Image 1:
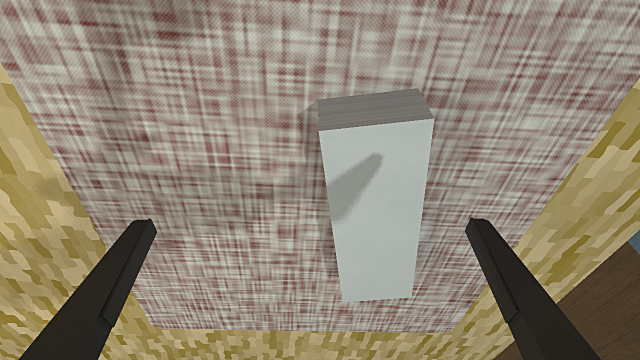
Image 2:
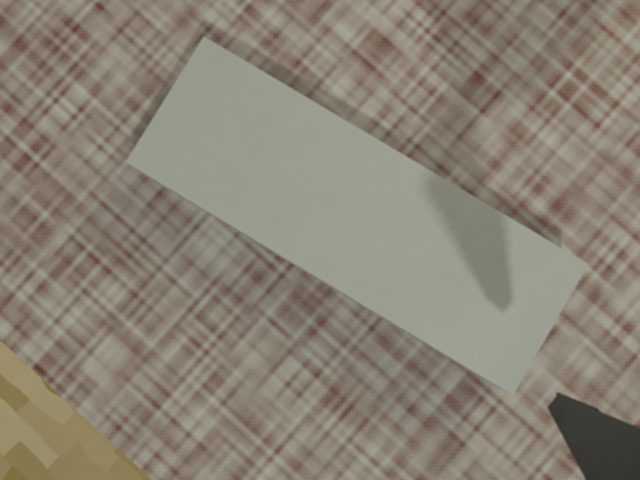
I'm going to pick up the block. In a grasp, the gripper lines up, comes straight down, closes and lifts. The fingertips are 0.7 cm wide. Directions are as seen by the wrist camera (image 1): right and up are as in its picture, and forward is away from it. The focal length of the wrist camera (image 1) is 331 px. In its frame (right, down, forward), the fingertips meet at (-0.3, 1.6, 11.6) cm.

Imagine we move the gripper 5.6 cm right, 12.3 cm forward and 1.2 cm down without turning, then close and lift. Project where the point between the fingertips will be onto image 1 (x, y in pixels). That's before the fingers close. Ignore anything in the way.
(394, 218)

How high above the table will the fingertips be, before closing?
1.6 cm

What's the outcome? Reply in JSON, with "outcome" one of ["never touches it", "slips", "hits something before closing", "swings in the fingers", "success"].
{"outcome": "success"}

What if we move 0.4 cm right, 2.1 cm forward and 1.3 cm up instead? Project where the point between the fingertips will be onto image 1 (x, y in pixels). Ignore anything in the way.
(322, 187)

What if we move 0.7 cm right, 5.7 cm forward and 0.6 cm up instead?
(327, 198)

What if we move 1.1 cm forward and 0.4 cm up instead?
(313, 209)

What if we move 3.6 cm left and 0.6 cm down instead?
(210, 242)

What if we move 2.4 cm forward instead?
(313, 216)

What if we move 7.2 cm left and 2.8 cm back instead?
(38, 238)

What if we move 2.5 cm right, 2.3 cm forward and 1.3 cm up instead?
(373, 186)

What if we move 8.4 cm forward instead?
(315, 205)
